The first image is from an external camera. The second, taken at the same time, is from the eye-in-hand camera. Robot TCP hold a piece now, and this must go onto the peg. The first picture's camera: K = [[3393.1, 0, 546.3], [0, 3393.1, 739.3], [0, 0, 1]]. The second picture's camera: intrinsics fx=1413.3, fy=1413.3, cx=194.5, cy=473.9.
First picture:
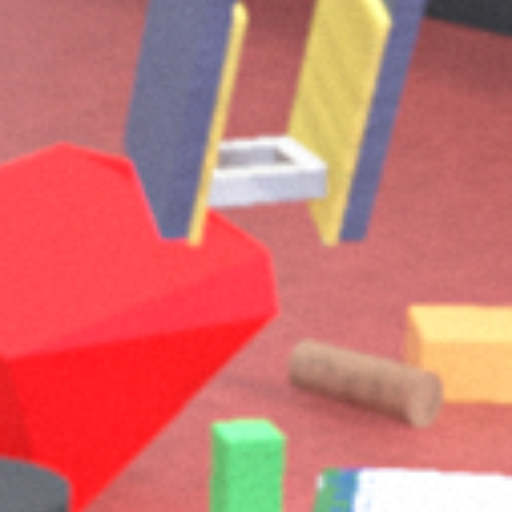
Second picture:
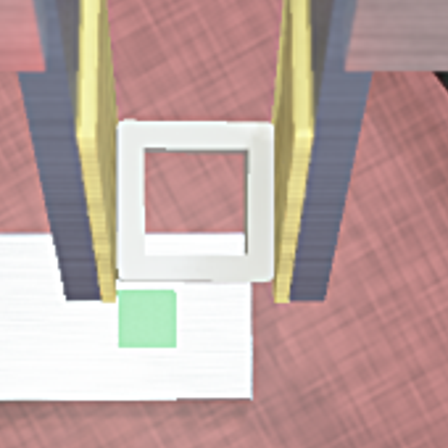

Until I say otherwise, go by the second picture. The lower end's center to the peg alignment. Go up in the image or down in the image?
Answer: down

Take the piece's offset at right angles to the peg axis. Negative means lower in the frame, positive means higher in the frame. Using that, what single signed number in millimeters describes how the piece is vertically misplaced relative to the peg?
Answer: +12.8 mm

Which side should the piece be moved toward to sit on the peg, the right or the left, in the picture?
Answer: left

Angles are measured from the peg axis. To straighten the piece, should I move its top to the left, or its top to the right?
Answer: Top to the left
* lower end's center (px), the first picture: (247, 187)
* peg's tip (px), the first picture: (248, 430)
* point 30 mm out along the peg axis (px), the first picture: (254, 235)
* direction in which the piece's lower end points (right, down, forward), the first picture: [-0.01, 0.91, 0.41]
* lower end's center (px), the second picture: (192, 205)
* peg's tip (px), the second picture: (146, 318)
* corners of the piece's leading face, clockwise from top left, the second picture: (115, 126), (269, 128), (268, 283), (116, 282)
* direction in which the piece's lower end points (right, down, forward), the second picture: [-0.09, -0.09, 0.99]
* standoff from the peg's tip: 40.4 mm
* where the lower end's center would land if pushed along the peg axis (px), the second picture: (182, 231)
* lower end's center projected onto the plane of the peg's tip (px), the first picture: (239, 459)

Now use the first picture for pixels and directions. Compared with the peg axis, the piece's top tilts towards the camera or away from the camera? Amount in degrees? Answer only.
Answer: 1° towards
